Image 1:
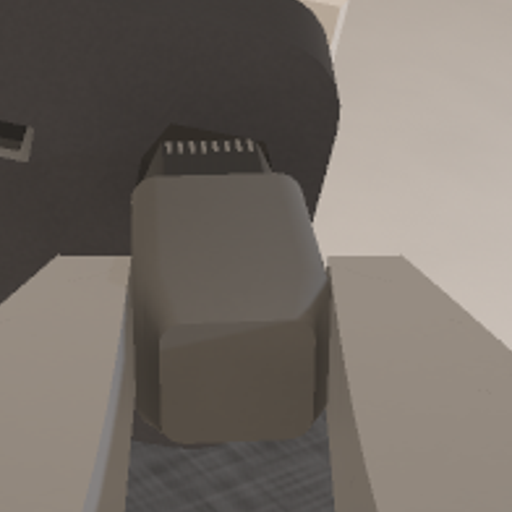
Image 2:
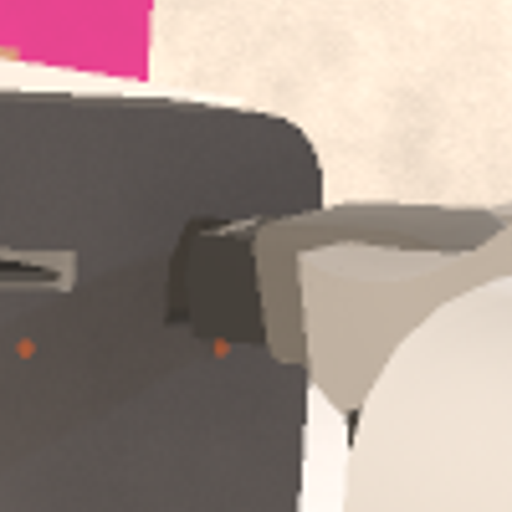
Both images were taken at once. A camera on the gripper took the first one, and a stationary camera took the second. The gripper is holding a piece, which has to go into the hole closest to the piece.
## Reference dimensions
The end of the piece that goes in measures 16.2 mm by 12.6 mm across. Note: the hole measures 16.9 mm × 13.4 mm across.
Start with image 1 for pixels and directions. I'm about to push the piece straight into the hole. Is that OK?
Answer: Not yet. Tilt the piece's tail end 4 deg to the left and 4 deg further from the camera, pivoting on its tip. Turn it 12 deg clockwise, as seen from its tail end. Then guide it straight in.
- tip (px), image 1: [208, 188]
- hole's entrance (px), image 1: [206, 180]
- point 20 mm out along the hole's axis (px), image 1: [204, 261]
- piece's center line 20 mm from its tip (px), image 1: [219, 260]
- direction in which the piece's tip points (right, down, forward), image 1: [-0.07, -0.25, 0.97]
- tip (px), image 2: [235, 274]
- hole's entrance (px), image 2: [224, 272]
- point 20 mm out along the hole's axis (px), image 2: [320, 293]
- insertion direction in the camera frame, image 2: [-0.69, -0.19, 0.70]
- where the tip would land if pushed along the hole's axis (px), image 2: [226, 272]
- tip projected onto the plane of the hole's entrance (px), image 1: [209, 181]
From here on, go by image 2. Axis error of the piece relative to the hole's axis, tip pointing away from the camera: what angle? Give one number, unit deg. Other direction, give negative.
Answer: -2
